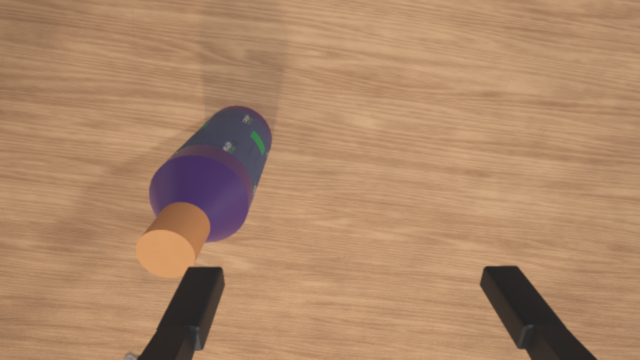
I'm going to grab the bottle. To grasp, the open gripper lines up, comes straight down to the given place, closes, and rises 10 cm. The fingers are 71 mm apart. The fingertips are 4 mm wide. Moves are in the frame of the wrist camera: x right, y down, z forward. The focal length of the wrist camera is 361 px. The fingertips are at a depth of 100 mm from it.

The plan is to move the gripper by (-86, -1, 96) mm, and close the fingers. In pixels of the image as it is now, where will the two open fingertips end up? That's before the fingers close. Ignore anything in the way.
(112, 227) and (243, 227)

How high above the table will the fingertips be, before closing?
157 mm

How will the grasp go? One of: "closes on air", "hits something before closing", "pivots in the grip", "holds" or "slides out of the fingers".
holds

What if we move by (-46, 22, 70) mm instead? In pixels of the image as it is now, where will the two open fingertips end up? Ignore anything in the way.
(165, 283) and (316, 283)

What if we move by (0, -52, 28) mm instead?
(245, 107) and (445, 108)
